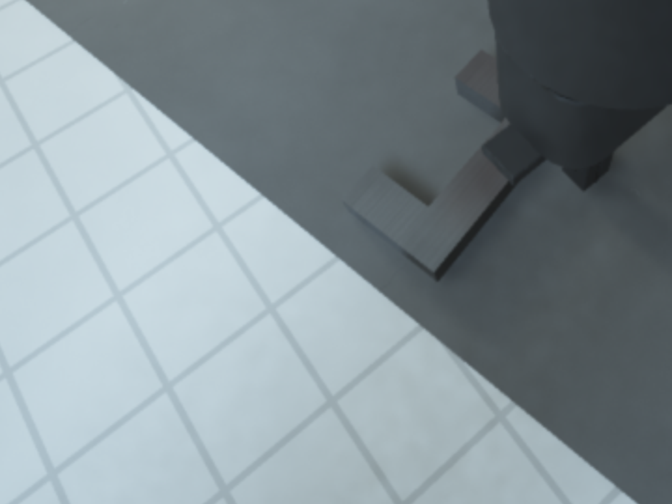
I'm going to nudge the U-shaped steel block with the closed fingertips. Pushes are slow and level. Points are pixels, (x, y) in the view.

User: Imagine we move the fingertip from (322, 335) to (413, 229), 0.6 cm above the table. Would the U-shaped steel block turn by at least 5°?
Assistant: No.
